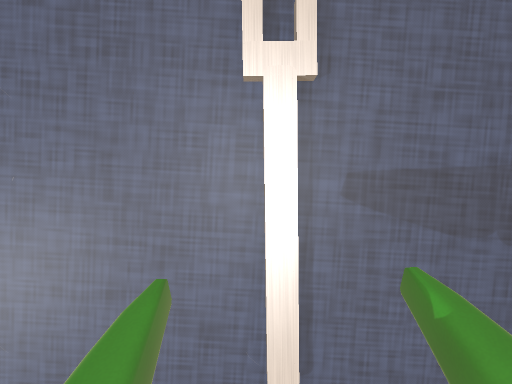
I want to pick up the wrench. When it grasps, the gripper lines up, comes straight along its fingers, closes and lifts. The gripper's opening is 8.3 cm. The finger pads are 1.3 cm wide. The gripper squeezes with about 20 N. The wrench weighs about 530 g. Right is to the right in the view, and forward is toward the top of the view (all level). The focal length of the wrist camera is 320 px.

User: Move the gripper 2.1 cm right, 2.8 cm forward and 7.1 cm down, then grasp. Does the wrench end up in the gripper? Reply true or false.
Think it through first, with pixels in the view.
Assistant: Open fingertips: (237, 196) and (381, 189)
Their height above the table: 2.5 cm
Way in: clear.
Between the pads: nothing. They close 1.2 cm short of it.
Answer: false

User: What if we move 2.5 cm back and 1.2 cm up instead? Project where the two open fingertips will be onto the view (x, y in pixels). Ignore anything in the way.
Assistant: (161, 377) and (417, 365)

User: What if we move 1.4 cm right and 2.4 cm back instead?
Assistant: (209, 354) and (438, 343)

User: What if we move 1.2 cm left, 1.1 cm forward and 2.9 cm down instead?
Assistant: (158, 242) and (344, 234)

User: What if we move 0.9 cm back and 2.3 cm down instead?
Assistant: (183, 290) and (375, 281)

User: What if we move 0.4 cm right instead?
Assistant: (181, 289) and (413, 278)

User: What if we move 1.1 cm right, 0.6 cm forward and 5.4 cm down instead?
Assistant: (217, 241) and (374, 234)

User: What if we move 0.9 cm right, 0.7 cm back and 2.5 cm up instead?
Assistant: (180, 346) and (474, 332)
